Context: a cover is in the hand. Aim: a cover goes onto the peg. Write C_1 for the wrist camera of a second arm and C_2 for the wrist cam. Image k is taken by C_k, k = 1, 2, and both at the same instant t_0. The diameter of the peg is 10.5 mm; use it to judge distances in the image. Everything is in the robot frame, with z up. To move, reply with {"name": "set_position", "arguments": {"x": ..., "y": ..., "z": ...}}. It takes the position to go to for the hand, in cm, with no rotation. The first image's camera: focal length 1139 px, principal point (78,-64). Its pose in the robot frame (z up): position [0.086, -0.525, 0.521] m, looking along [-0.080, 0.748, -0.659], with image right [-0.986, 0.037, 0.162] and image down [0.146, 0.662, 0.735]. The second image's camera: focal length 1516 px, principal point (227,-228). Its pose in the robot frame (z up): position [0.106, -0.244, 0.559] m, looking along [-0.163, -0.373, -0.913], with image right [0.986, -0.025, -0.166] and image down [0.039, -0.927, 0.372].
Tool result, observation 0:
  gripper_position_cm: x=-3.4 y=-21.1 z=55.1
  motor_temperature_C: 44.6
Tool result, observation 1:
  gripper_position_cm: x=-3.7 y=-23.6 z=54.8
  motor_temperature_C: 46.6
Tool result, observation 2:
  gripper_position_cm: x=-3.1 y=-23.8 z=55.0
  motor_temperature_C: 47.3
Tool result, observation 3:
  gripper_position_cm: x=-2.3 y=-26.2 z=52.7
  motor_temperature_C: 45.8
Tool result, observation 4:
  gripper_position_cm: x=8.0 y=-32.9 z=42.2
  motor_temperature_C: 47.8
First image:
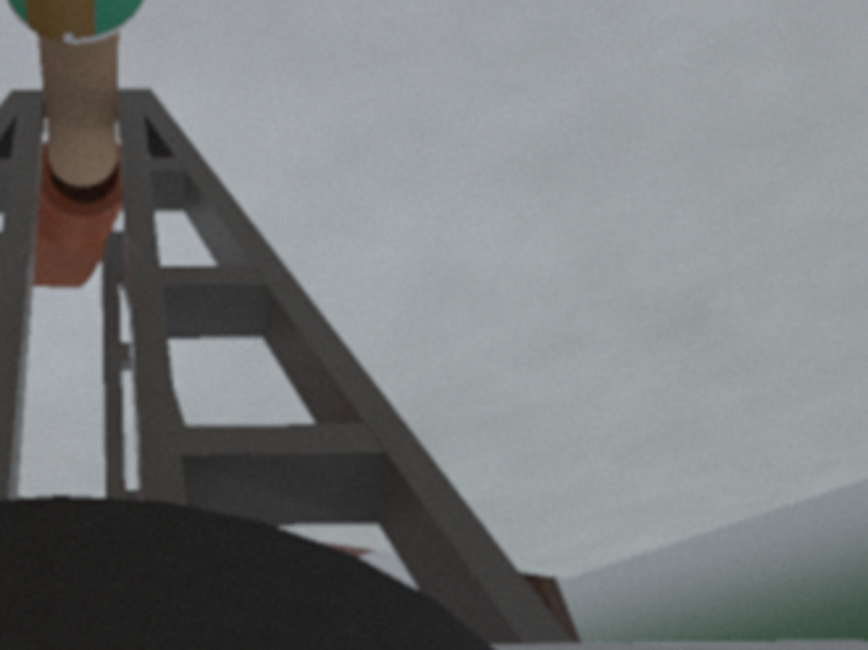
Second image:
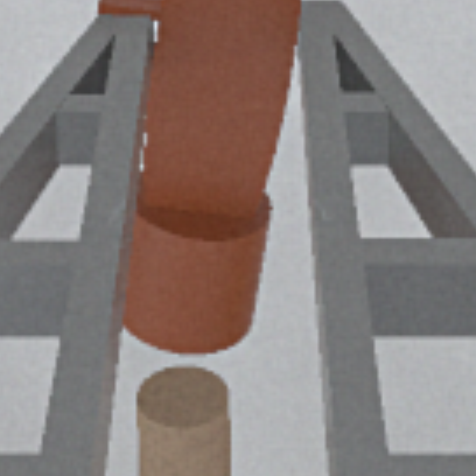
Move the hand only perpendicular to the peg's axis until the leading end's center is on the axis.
{"name": "set_position", "arguments": {"x": 8.0, "y": -32.9, "z": 42.4}}
